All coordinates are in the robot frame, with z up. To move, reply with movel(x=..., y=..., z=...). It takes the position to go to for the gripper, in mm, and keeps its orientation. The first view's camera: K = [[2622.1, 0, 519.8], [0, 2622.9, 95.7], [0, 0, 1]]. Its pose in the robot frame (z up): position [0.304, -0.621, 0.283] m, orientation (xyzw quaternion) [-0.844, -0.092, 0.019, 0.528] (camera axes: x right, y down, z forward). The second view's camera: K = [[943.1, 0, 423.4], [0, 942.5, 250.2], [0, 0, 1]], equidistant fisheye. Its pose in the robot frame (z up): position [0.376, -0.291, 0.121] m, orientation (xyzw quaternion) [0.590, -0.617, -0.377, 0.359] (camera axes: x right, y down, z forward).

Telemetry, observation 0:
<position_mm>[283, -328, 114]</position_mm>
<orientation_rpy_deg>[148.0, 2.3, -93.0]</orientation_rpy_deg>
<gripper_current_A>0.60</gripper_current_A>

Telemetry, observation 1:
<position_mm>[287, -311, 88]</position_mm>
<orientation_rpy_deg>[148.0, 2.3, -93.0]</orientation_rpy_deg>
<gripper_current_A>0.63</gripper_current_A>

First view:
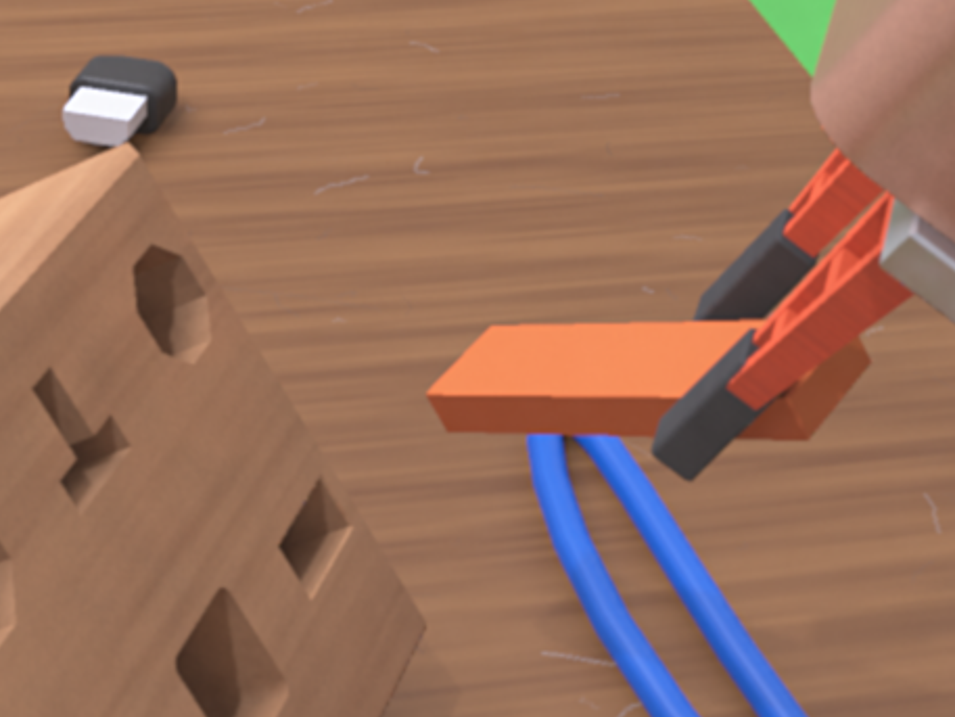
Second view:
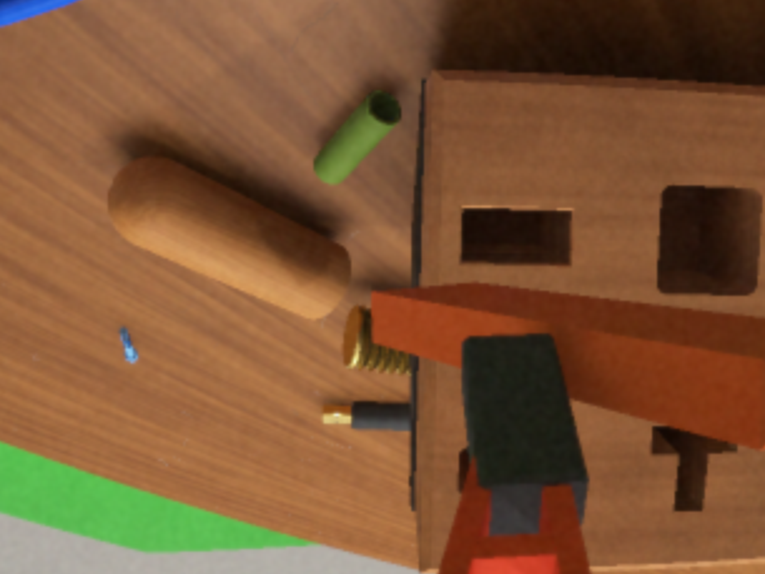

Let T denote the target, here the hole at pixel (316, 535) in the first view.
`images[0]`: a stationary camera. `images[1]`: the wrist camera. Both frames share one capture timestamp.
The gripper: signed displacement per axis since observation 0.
[4, 17, -26]
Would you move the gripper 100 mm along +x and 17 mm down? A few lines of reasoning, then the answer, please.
Now at [287, -311, 88]
Move by [100, 0, -17]
x: 287 + 100 = 387
y: -311 + 0 = -311
z: 88 - 17 = 71
Answer: movel(x=387, y=-311, z=71)
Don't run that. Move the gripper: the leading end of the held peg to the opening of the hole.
movel(x=268, y=-326, z=66)
